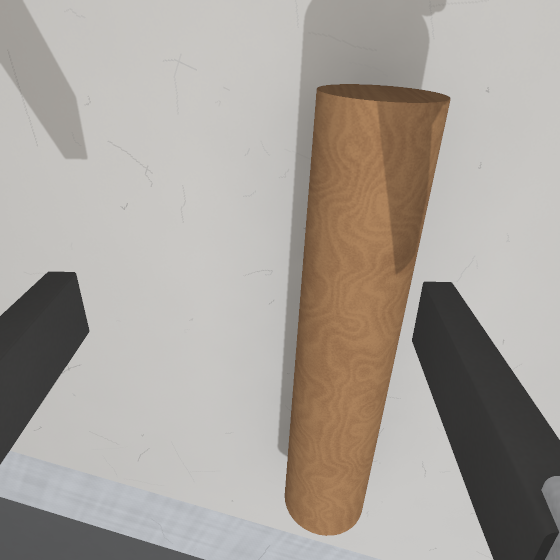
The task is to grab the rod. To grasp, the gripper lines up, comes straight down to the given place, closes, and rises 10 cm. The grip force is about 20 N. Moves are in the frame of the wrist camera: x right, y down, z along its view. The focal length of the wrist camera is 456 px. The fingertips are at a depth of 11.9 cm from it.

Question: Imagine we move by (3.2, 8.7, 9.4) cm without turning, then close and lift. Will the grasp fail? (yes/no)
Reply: no

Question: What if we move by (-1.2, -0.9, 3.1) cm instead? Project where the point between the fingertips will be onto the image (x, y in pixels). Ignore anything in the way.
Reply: (220, 273)

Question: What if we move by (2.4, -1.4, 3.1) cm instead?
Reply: (327, 259)

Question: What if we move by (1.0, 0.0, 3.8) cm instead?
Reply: (284, 301)

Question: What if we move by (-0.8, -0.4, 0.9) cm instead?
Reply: (222, 293)

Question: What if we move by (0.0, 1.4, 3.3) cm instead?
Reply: (255, 343)

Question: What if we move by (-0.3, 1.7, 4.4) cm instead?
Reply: (249, 347)
